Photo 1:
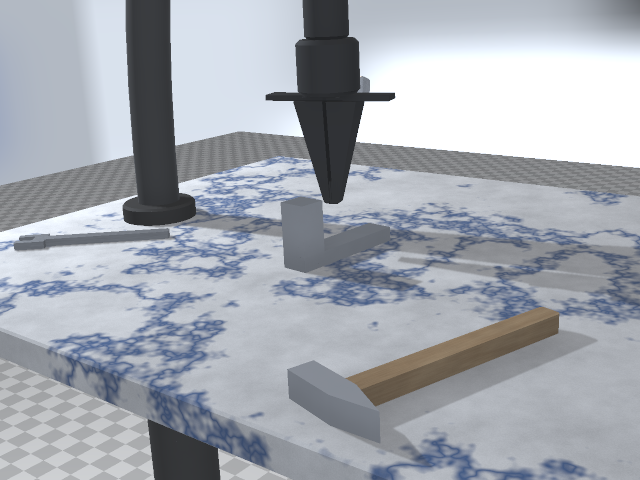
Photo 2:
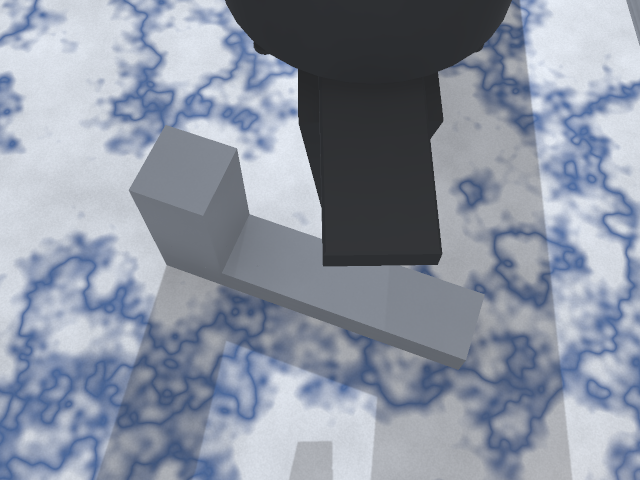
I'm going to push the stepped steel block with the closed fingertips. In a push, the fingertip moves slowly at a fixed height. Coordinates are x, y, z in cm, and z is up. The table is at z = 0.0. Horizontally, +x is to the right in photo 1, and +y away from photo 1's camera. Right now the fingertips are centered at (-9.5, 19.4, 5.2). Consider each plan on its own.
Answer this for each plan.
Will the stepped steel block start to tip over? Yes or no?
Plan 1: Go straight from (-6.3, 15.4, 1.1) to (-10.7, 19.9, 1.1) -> No
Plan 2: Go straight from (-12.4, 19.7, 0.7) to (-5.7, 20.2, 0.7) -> No
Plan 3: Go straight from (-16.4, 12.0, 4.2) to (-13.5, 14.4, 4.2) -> No
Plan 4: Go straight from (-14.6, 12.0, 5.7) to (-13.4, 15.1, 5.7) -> No
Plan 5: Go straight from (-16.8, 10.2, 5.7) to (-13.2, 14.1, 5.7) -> No
